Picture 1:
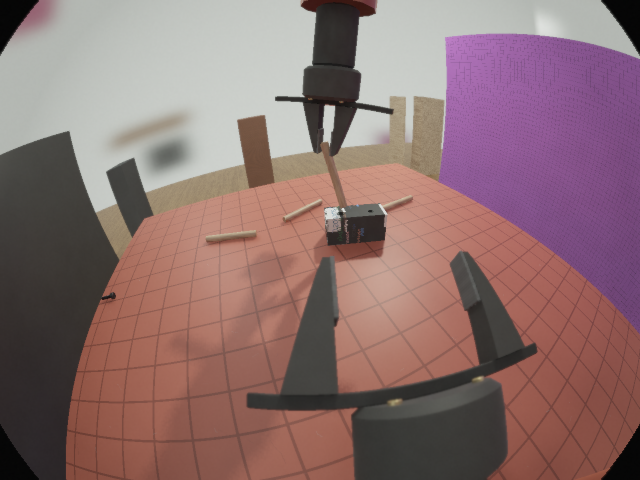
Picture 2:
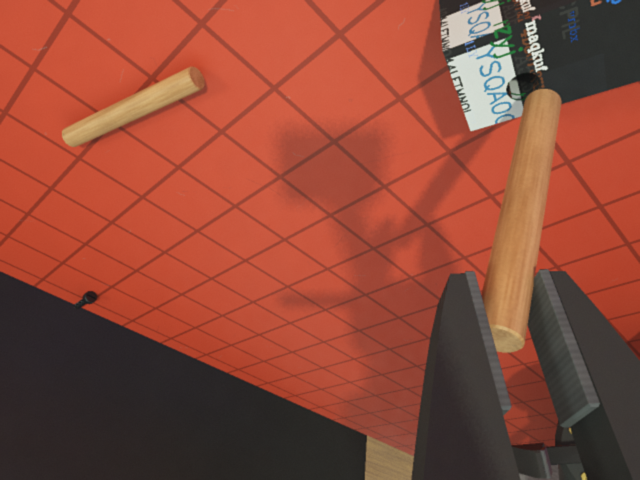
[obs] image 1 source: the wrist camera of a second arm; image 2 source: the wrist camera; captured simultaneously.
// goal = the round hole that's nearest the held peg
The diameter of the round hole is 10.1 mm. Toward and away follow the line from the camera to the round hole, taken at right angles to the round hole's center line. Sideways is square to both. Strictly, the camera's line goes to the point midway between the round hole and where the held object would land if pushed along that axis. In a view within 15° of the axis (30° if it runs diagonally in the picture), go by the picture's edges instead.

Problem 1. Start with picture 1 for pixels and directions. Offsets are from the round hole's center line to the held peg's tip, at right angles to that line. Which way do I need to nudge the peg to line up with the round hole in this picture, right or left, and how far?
Left, 4.0 mm

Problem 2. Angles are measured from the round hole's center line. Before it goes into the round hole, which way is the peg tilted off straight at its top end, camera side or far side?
Far side

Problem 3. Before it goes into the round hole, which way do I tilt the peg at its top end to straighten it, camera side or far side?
Camera side

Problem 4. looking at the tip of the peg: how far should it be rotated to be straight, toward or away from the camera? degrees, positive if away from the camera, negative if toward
+5°

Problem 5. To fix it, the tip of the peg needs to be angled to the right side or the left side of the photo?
It needs to be angled to the left side.

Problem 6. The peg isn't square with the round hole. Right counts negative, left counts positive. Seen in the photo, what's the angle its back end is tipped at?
14°
